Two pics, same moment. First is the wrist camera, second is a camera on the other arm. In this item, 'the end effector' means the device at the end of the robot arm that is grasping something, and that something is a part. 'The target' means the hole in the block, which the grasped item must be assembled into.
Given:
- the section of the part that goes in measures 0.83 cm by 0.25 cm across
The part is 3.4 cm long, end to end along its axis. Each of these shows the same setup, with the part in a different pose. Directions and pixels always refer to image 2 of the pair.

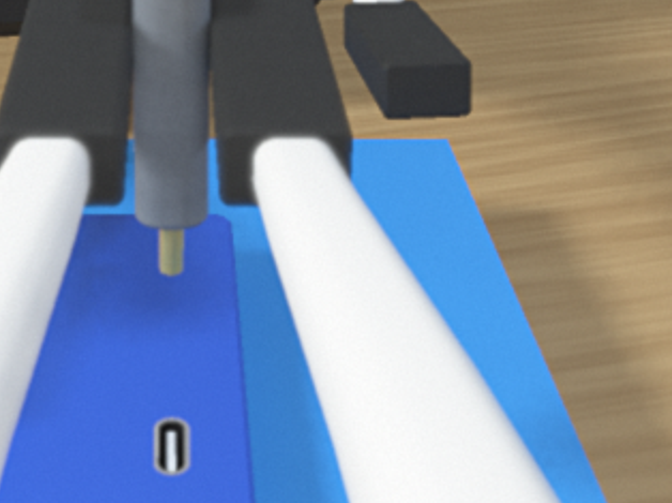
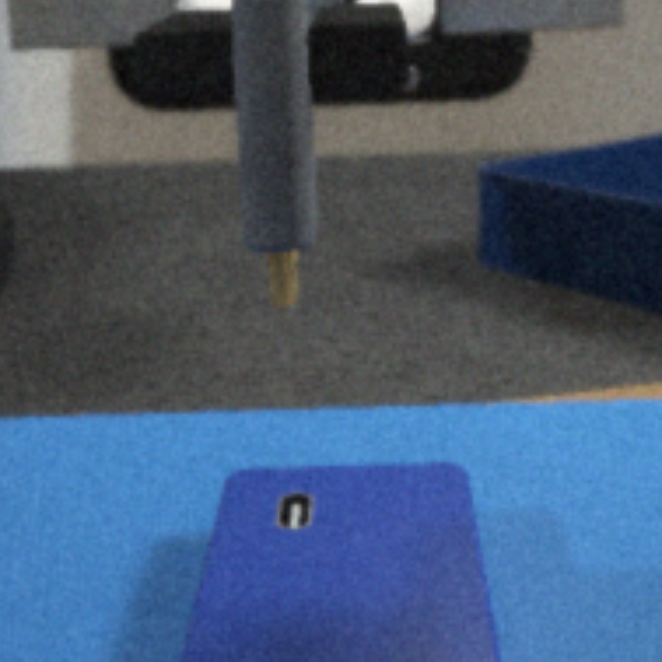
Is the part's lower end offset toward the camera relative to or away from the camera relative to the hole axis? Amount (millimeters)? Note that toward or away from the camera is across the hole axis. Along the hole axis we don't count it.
0.0 mm

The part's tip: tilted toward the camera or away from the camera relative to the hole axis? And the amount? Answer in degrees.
0°

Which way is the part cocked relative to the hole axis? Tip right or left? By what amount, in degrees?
0°

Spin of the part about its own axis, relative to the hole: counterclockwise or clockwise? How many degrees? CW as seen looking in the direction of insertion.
0°

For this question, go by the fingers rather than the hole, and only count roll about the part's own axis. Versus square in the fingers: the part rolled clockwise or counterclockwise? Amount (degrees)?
0°

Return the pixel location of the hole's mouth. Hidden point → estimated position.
[294, 510]

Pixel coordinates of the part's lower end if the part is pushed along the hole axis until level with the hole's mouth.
[294, 510]

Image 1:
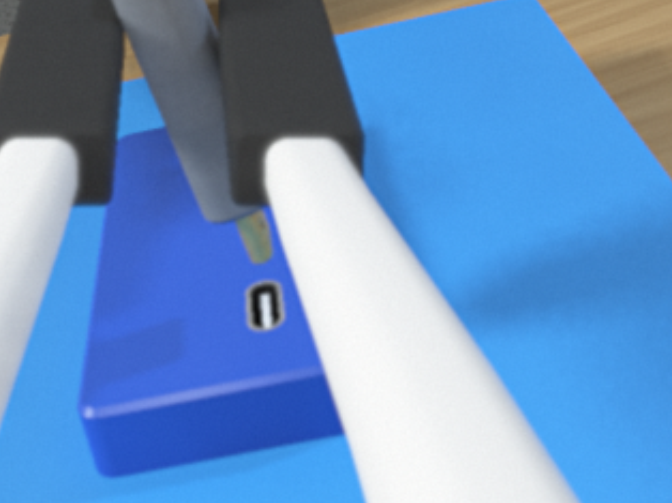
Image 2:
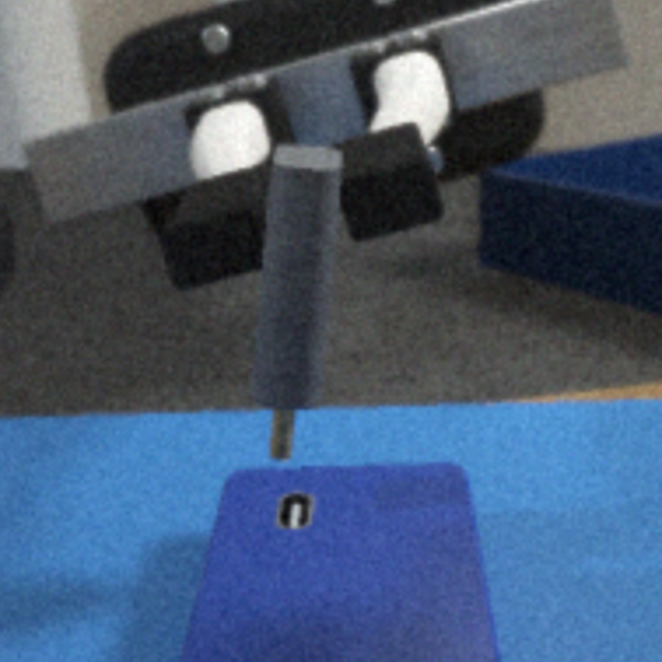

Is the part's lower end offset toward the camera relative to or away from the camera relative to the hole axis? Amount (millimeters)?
away, 0.5 mm

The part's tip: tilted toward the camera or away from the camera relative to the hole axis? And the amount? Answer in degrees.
away, 1°

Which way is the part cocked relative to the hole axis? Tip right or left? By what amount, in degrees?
left, 8°

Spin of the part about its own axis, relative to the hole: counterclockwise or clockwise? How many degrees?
counterclockwise, 1°

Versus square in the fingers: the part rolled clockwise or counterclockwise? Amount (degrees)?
0°

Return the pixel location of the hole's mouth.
[294, 510]

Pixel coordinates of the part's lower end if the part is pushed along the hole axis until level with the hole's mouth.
[284, 509]

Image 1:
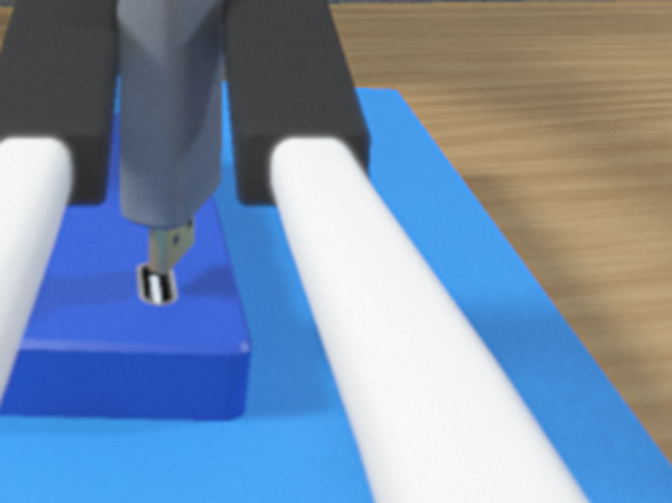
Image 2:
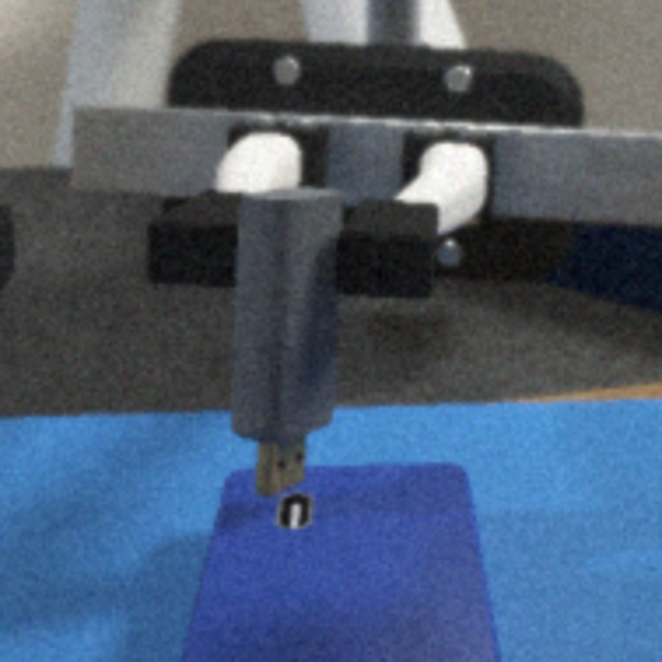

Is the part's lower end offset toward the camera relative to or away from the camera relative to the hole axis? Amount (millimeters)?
toward, 0.3 mm

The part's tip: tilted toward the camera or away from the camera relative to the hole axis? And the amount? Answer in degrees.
toward, 5°

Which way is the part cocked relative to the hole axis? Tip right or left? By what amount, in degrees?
left, 5°

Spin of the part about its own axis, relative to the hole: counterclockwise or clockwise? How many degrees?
clockwise, 29°

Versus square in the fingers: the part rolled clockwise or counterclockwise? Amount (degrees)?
clockwise, 25°

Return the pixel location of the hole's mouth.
[294, 510]

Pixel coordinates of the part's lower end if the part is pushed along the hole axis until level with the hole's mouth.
[281, 512]

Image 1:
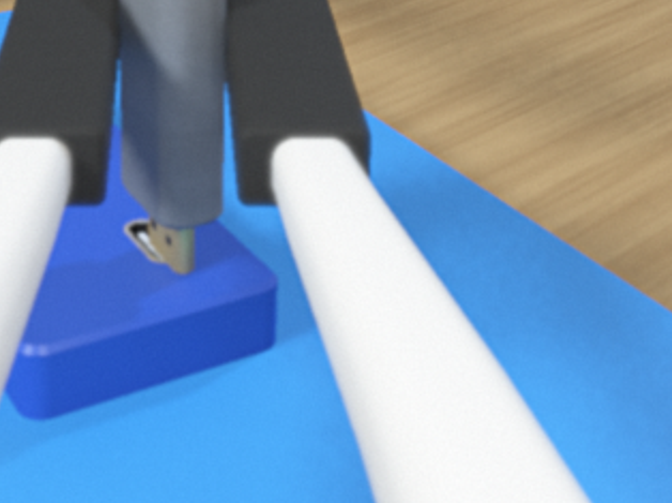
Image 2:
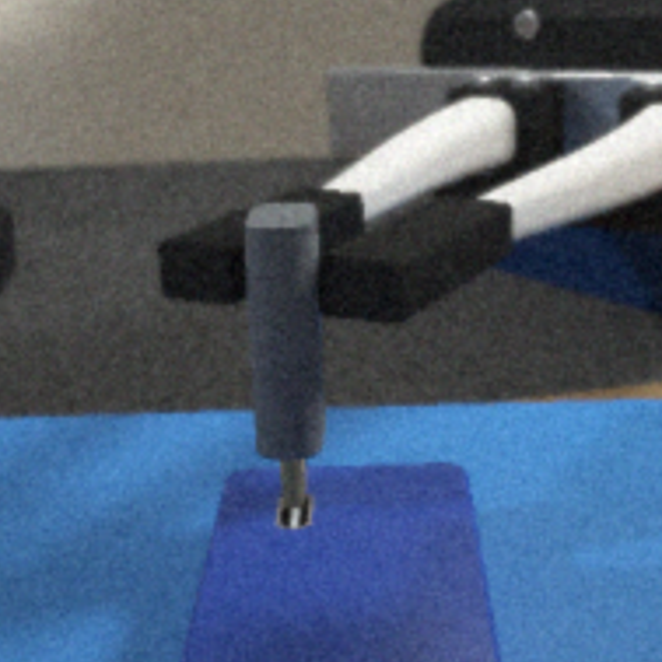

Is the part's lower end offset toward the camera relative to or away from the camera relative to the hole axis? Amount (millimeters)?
away, 4.0 mm

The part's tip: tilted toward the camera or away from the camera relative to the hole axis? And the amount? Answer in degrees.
0°

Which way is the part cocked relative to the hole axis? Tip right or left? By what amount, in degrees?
0°

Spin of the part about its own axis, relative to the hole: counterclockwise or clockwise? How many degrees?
clockwise, 1°

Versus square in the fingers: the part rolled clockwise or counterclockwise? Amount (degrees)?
counterclockwise, 26°

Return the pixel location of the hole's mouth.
[294, 510]

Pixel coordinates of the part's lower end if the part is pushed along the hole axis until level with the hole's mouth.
[295, 496]
